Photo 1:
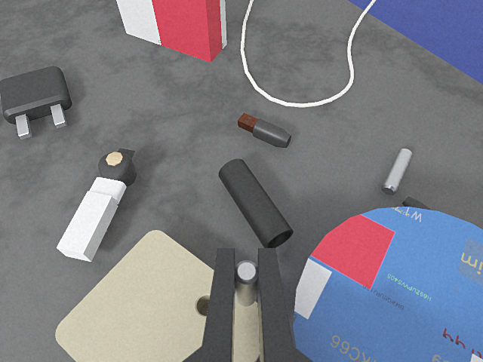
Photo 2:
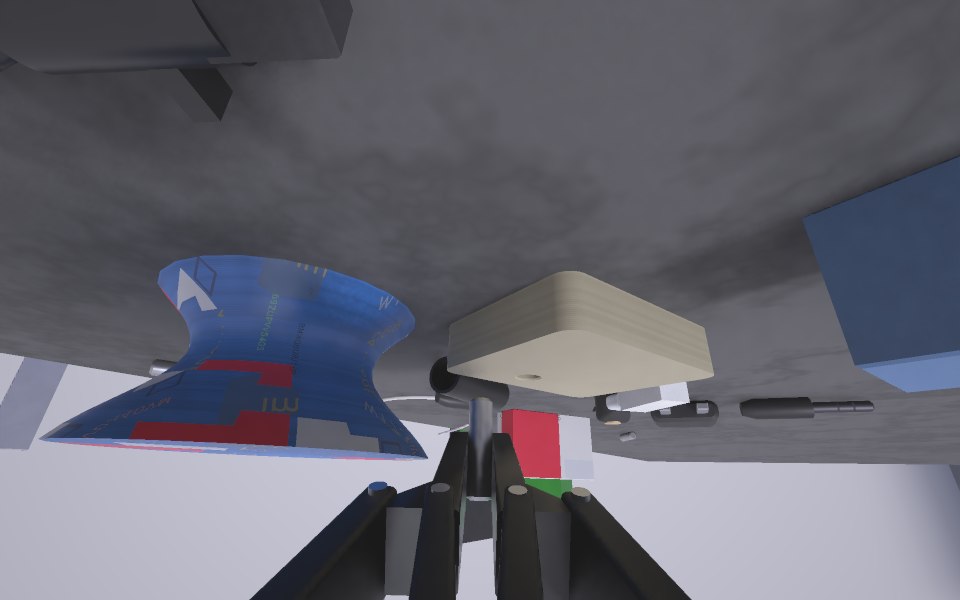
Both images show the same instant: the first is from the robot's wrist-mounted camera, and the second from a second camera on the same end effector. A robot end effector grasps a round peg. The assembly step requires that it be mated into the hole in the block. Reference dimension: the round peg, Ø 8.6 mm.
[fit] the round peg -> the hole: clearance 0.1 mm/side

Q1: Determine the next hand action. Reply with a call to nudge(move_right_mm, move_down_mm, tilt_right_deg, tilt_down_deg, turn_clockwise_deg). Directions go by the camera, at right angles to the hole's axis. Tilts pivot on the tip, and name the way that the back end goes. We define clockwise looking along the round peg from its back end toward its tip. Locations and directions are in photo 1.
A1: nudge(-17.4, 1.5, 0, 0, 0)
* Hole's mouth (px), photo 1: (206, 305)
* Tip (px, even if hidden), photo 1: (246, 296)
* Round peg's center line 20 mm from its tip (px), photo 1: (246, 282)
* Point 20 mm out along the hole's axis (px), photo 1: (202, 292)
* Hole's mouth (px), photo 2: (528, 377)
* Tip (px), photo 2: (481, 398)
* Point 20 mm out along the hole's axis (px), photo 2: (529, 433)
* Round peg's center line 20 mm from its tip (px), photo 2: (479, 456)
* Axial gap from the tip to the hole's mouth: 8.2 mm
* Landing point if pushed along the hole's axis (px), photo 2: (481, 377)
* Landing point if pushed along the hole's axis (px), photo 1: (245, 301)
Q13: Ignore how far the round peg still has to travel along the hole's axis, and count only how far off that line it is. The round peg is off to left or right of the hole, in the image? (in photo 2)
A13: Left
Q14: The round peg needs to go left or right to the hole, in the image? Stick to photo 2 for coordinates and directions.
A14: Right
